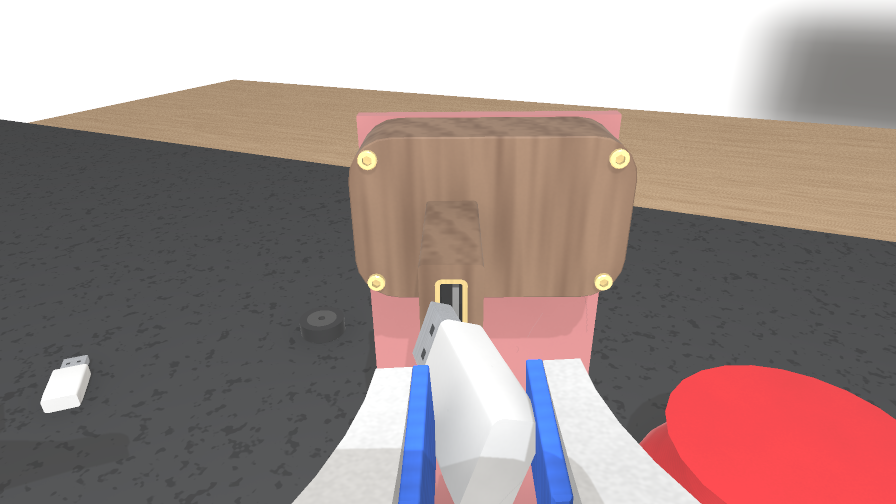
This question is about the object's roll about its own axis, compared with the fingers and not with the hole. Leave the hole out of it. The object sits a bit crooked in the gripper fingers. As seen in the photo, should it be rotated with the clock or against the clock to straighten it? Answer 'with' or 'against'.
against
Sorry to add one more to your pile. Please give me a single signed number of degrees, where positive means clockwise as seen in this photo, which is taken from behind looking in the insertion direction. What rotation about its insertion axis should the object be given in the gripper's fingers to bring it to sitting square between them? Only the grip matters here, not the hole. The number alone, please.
-24
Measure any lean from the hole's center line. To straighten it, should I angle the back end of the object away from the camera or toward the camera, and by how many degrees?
Away from the camera, 5 degrees
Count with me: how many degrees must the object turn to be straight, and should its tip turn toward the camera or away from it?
5 degrees, toward the camera.
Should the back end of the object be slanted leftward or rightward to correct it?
It should be slanted leftward.
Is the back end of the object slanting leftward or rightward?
It slants rightward.
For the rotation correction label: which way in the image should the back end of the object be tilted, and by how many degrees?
Left, 16°
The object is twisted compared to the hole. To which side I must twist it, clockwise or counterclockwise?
Counterclockwise
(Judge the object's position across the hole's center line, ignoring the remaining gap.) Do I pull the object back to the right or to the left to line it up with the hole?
right
